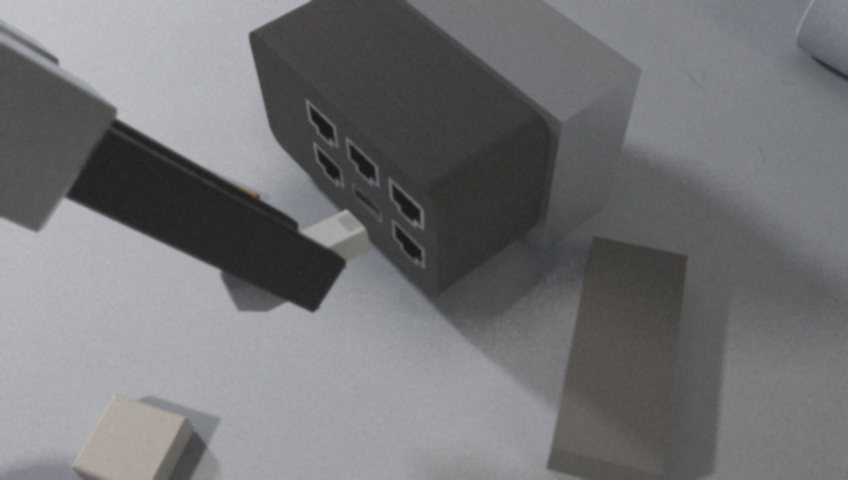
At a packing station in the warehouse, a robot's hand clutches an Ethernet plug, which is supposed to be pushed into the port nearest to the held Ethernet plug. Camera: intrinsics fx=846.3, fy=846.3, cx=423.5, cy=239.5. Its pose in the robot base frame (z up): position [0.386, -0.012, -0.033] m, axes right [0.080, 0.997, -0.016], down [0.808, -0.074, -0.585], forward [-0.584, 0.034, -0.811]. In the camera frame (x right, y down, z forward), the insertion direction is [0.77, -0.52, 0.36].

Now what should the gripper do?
Tilt the Ethernet plug's tail end 7 degrees down in the image and 5 degrees towards the camera, pivoting on its tip. Turn it 20 degrees clockwise, as seen from its tail end. Move the Ethernet plug 1 mm down in the image and 1 mm towards the camera. Then guide it straight in.
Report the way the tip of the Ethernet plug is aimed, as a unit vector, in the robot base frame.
[-0.45, 0.89, 0.00]
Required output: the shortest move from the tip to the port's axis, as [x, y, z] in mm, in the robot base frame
[1.3, 0.9, 0.2]
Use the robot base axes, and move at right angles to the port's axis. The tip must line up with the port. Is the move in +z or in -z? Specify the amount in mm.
0 mm
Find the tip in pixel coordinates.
[359, 229]
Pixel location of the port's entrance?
[406, 204]
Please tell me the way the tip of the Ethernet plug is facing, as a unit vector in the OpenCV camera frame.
[0.86, -0.43, 0.29]
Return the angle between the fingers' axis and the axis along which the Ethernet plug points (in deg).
56 degrees
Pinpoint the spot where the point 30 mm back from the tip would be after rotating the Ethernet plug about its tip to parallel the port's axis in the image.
[261, 293]
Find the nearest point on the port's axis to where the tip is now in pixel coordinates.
[363, 232]
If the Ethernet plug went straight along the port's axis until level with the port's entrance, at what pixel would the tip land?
[402, 201]
